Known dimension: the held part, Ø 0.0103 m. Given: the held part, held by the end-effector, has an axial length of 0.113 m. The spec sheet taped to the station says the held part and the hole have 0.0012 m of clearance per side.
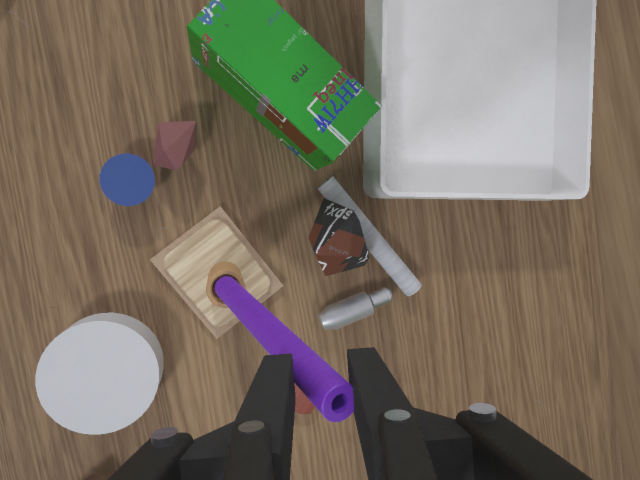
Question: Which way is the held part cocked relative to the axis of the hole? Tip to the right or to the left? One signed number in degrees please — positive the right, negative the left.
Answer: -14

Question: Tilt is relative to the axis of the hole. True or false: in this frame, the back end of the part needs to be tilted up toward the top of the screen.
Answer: True

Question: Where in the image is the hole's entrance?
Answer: [225, 288]

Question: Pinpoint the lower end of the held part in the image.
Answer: [225, 287]

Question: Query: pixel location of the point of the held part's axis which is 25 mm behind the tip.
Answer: [241, 302]

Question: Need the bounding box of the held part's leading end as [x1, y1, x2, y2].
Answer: [214, 276, 236, 297]

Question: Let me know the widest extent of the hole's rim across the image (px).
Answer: 28

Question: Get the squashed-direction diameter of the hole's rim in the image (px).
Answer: 27

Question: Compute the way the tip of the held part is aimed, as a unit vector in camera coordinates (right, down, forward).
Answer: [-0.43, -0.17, 0.89]

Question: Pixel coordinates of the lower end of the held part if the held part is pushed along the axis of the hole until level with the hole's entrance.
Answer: [225, 286]

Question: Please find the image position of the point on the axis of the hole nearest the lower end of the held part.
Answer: [225, 289]
